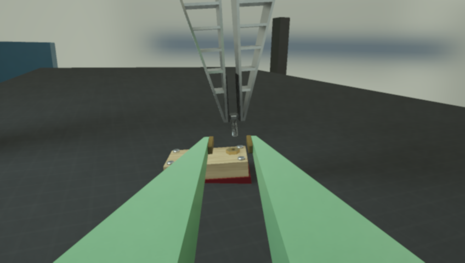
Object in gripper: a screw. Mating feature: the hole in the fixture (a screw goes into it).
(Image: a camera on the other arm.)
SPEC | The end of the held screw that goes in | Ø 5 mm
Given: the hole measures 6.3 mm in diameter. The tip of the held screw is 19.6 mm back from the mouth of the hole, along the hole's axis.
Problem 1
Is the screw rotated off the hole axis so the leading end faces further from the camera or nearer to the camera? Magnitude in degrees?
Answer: Hard to tell from this view: somewhere between 21 deg nearer and 13 deg further. A closer look or another angle would help.
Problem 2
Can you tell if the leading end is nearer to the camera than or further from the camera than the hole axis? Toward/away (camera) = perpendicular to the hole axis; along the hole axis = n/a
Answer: nearer
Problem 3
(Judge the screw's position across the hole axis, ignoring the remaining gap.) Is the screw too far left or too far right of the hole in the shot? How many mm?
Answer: Right, 3 mm
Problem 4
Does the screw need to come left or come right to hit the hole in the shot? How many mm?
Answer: Left, 3 mm
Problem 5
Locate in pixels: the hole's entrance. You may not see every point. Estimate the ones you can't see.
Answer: (232, 149)
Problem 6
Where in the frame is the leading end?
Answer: (235, 135)
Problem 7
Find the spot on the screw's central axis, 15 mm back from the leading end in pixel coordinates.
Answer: (233, 119)
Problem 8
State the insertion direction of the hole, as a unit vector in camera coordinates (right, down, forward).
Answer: [0.06, 0.96, 0.27]
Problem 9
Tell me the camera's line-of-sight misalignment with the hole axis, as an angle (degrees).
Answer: 71 deg
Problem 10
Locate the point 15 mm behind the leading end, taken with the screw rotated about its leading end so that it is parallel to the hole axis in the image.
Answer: (234, 118)
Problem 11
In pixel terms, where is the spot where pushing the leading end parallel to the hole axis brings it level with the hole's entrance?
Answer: (236, 156)
